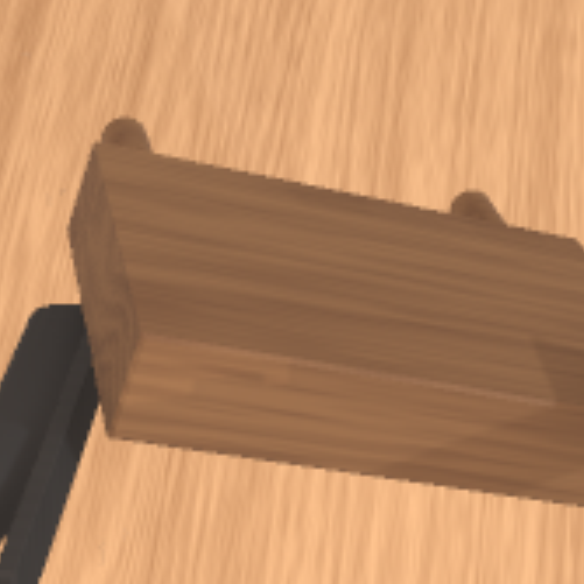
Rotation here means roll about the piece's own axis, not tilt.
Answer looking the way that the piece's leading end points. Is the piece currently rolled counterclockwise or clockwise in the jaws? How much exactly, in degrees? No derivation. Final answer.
18 degrees clockwise
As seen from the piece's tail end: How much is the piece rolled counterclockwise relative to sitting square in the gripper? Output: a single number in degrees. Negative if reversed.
-18
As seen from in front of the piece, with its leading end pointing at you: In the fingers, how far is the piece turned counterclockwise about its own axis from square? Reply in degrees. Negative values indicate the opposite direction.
+18
